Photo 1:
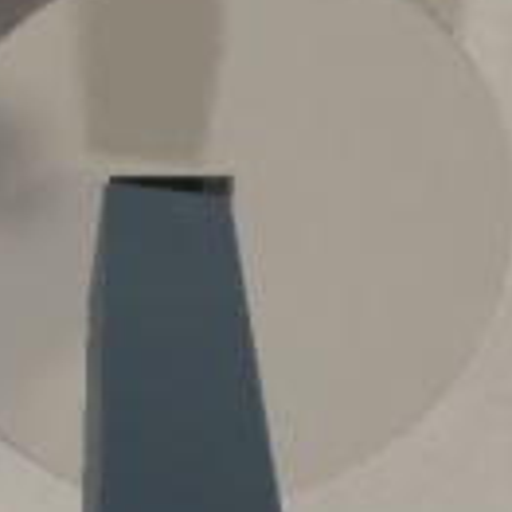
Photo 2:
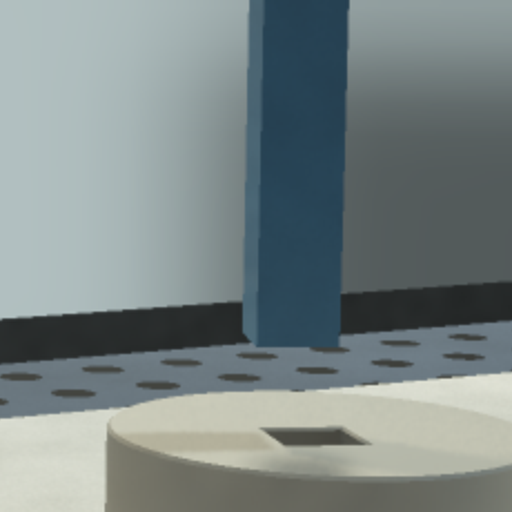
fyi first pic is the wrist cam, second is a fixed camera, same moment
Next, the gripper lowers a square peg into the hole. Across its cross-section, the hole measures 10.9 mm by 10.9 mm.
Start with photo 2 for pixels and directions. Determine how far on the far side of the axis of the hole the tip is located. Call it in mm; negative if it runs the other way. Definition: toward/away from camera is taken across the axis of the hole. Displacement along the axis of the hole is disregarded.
-3.0
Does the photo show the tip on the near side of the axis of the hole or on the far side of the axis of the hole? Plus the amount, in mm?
near side, 3.0 mm
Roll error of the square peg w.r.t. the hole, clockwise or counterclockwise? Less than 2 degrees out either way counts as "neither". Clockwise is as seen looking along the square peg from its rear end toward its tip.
clockwise
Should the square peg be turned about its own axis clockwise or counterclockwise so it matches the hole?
counterclockwise
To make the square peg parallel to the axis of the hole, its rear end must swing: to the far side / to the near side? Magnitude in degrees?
far side, 2 degrees
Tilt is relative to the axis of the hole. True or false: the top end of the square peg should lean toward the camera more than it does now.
False
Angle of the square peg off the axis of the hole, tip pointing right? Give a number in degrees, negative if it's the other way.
0
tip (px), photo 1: (157, 248)
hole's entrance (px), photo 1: (167, 233)
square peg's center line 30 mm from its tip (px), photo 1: (167, 417)
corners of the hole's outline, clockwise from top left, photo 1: (109, 177), (230, 177), (223, 288), (106, 287)
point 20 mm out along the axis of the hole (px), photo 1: (181, 330)
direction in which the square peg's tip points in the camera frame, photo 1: [0.05, -0.51, 0.86]
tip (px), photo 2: (289, 339)
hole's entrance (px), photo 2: (315, 436)
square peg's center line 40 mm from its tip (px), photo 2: (297, 30)
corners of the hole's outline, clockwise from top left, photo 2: (262, 428), (341, 427), (369, 444), (287, 445)
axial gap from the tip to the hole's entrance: 13.3 mm
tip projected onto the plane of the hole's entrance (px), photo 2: (287, 439)
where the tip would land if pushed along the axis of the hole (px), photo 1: (150, 189)
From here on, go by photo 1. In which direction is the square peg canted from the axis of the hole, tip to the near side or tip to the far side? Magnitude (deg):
far side, 1 degree
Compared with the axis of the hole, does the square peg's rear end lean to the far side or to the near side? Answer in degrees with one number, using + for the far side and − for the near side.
-1
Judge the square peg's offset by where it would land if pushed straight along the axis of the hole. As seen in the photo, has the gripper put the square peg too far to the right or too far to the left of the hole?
It has put it too far to the left.
